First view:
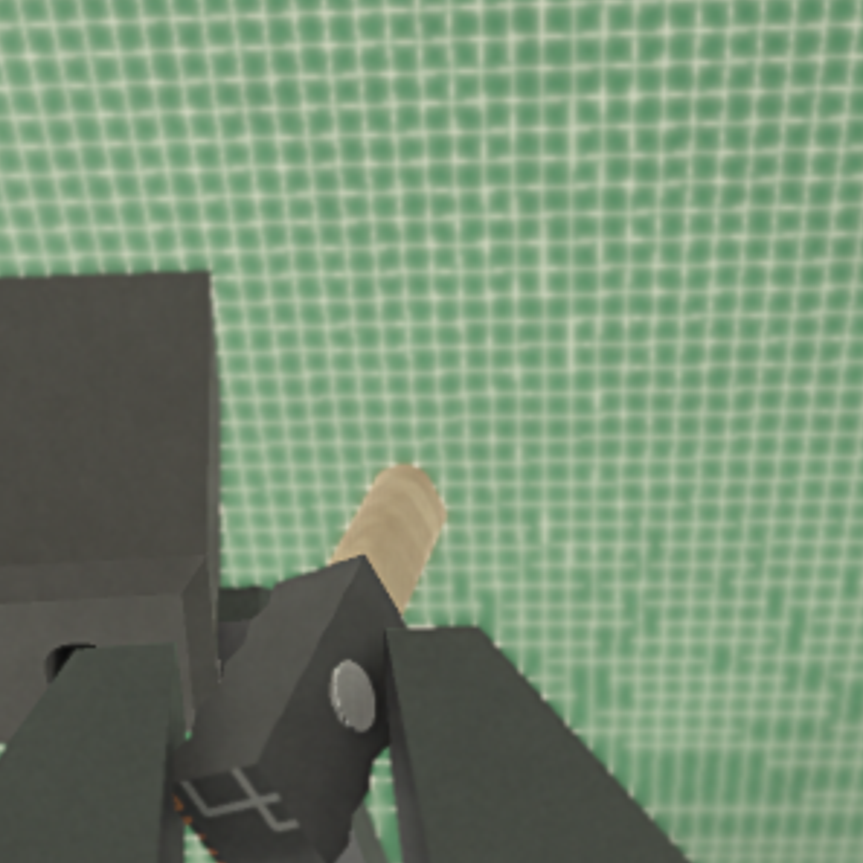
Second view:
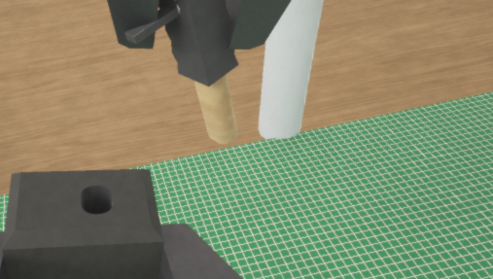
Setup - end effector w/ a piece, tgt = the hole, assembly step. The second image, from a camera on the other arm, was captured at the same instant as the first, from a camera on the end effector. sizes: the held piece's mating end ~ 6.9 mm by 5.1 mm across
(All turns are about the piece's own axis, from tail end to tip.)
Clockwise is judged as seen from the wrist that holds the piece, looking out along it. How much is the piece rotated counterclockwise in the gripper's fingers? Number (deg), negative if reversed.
29

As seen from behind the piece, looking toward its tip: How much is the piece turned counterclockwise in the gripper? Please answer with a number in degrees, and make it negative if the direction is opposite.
29
